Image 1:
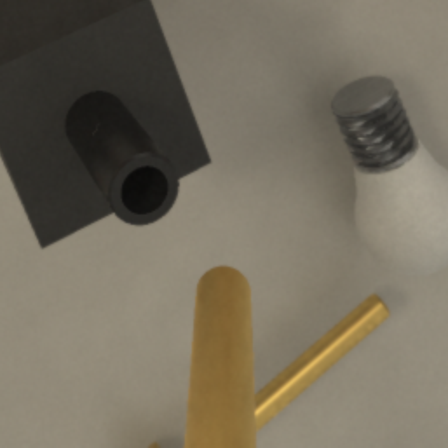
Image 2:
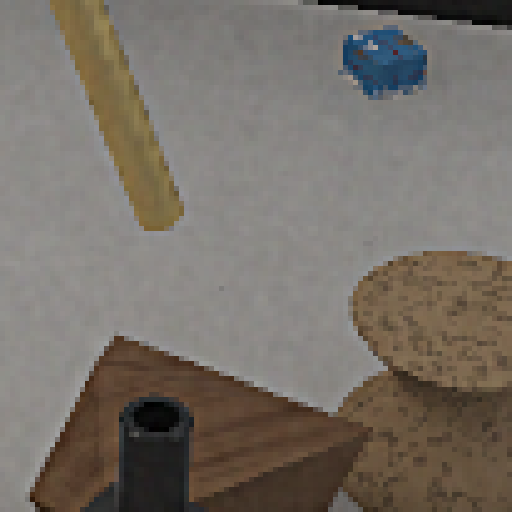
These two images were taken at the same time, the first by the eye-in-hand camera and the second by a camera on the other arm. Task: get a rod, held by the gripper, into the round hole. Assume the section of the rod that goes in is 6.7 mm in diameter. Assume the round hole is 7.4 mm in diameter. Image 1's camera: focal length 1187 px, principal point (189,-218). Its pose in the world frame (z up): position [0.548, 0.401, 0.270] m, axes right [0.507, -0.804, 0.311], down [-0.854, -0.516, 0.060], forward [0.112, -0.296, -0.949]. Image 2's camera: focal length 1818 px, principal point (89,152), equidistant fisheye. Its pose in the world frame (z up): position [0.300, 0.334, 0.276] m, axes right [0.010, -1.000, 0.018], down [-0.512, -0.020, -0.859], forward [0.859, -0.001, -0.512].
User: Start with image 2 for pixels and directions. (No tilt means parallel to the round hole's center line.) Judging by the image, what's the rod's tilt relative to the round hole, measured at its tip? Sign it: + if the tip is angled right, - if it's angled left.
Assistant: 19°

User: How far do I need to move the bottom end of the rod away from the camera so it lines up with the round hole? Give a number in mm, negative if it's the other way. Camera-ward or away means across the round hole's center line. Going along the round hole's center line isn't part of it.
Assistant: -0.9

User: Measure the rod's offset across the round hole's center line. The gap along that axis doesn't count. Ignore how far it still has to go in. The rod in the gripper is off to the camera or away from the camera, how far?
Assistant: Away from the camera, 0.9 mm.

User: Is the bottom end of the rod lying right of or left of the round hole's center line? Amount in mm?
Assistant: 0.5 mm left

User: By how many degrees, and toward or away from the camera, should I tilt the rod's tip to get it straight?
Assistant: 8 degrees, toward the camera.

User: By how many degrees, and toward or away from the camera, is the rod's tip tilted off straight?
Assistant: 8 degrees, away from the camera.
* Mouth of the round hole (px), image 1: (144,190)
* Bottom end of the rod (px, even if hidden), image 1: (223,290)
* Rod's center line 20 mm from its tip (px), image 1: (221,370)
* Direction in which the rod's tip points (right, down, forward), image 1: [0.04, 0.01, 1.00]
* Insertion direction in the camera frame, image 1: [-0.31, -0.06, 0.95]
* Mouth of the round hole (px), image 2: (156,416)
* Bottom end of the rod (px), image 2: (162,219)
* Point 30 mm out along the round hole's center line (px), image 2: (164,248)
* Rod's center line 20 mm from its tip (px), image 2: (119,109)
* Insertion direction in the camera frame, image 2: [-0.02, 0.86, 0.51]
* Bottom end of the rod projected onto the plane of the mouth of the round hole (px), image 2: (153,412)
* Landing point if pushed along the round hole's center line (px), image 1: (145,183)
